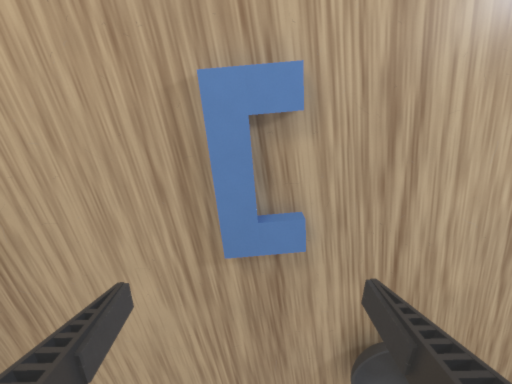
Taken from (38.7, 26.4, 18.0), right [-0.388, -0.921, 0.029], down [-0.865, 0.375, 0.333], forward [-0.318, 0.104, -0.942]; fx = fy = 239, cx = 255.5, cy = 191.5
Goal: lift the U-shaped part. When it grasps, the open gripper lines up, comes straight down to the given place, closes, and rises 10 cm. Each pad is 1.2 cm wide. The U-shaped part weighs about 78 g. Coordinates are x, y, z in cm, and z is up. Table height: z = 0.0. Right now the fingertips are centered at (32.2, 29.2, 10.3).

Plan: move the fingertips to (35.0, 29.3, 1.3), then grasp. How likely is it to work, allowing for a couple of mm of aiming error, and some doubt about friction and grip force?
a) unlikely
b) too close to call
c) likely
b

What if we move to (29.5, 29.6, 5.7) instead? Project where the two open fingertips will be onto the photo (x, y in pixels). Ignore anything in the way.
(184, 274) and (334, 272)

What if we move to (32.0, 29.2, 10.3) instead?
(134, 297) and (363, 293)

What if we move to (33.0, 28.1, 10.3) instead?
(144, 270) and (384, 267)
